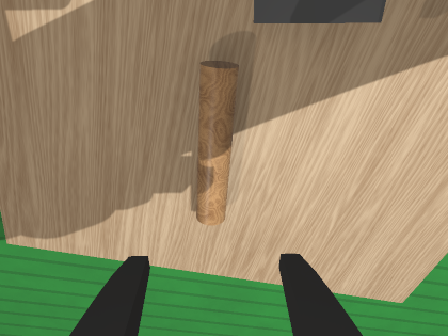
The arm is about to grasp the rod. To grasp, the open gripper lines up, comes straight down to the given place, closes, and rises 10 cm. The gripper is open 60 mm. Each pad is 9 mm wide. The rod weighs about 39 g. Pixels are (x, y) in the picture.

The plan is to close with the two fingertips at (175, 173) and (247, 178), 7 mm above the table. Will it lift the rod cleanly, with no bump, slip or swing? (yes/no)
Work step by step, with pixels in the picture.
Way in: clear.
The fingers overlap it by 19 mm from their tips.
Width at the pads: 25 mm
Once gripped, the pads press on it head-on.
Weight: about 39 g
Center of mass: (214, 151), 25 mm horizontally from the middle of where it's gripped
The pads can hold that.
Answer: yes
